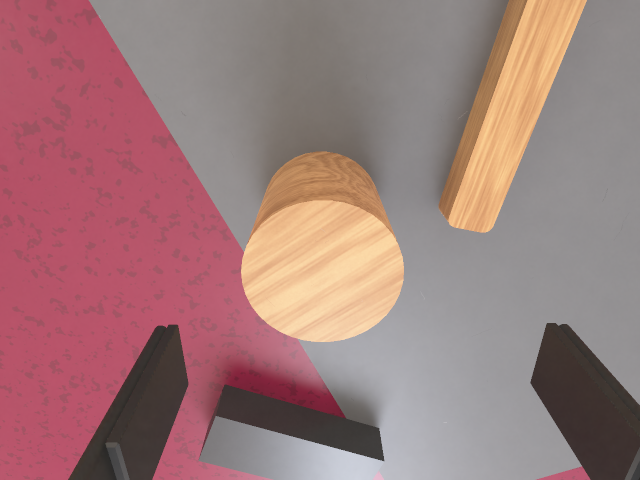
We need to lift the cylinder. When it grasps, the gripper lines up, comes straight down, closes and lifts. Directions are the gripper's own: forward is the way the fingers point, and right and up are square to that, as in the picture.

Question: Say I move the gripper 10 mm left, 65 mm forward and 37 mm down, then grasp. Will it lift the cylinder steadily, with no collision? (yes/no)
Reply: no

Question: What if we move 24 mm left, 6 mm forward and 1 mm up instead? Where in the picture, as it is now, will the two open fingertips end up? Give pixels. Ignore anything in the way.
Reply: [95, 335] and [432, 334]

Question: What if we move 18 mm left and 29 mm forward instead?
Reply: [151, 291] and [433, 290]

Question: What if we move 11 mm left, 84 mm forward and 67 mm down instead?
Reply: [231, 347] and [405, 346]

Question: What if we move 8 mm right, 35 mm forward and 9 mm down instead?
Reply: [244, 305] and [506, 304]

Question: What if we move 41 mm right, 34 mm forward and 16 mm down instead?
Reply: [342, 325] and [600, 324]

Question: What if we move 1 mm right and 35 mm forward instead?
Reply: [218, 281] and [488, 280]

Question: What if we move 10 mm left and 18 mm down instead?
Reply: [157, 409] and [485, 408]
